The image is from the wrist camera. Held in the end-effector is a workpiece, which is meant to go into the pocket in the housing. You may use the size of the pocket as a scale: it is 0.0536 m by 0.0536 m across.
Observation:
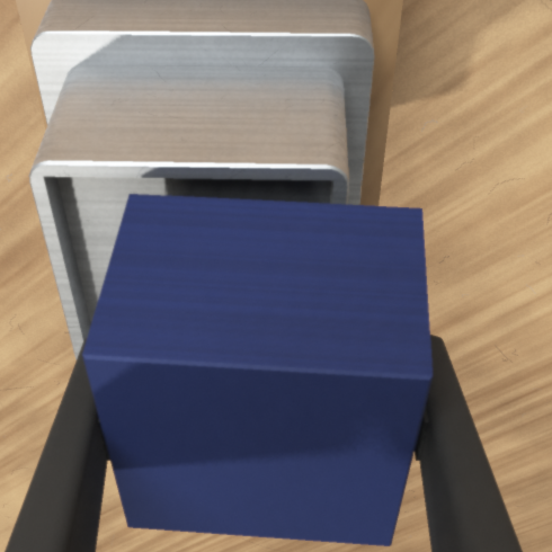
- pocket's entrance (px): [197, 287]
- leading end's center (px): [273, 302]
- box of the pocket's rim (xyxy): [43, 176, 333, 375]
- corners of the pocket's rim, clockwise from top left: [43, 176], [333, 180], [320, 375], [90, 370]
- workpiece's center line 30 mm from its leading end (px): [261, 420]
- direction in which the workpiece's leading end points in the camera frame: [0.08, -0.77, 0.63]
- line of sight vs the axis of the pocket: 43 deg
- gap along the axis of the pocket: 4.1 mm
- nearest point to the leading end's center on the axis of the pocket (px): [195, 300]
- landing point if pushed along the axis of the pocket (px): [274, 289]
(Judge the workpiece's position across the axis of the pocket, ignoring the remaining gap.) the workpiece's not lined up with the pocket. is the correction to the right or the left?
to the left
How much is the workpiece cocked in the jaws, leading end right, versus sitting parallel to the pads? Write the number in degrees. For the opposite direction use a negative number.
5
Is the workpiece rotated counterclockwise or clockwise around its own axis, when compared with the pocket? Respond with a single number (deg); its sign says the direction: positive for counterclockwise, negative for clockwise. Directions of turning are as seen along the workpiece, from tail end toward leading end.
0
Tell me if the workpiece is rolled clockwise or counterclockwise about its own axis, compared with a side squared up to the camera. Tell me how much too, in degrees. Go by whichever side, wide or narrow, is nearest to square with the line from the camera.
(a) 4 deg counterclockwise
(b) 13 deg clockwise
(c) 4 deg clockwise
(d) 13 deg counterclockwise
a
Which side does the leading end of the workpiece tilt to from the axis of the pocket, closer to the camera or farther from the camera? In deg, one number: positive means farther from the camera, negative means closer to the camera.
-2
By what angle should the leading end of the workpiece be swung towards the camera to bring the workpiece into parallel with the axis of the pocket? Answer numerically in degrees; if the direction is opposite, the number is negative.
-2
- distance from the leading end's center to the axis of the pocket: 16.0 mm
